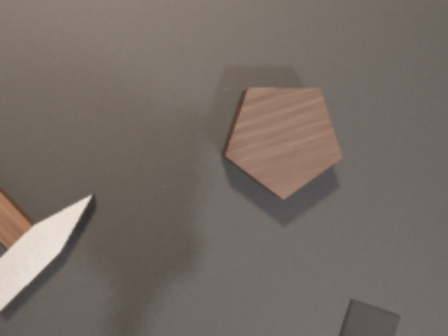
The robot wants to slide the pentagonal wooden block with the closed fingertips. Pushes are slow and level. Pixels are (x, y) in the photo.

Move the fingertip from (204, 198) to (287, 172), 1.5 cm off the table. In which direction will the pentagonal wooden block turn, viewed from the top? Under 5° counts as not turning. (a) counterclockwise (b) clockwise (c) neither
a
